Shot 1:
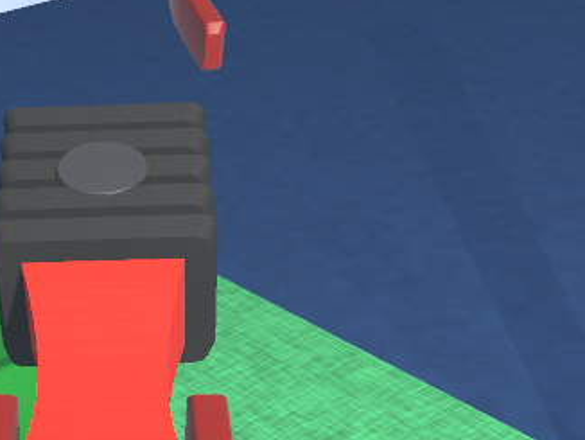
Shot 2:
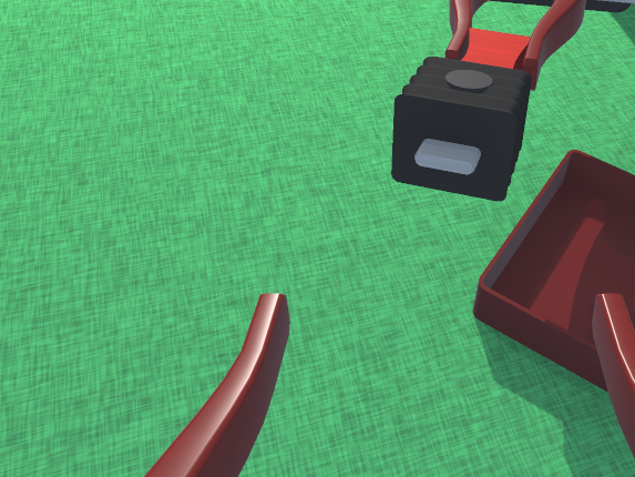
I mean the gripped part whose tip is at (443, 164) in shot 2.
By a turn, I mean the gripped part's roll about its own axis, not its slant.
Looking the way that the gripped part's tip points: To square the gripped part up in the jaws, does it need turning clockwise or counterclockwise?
Clockwise
